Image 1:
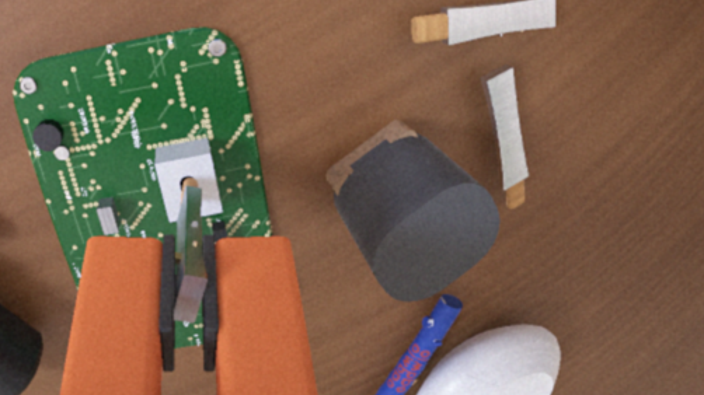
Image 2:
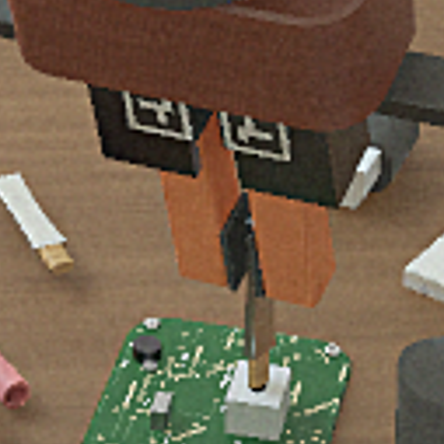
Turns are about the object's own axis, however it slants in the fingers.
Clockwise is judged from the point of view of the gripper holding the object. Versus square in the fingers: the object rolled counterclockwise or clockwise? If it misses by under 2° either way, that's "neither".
clockwise
